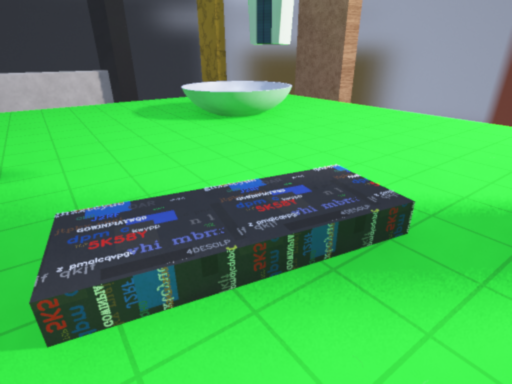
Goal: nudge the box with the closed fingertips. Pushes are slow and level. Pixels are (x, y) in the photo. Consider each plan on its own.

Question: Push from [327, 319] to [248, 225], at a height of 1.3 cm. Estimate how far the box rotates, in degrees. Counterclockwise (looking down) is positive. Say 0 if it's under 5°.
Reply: 0

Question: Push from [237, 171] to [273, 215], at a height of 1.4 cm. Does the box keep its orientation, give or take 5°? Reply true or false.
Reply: false

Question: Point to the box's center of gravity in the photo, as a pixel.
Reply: [242, 224]
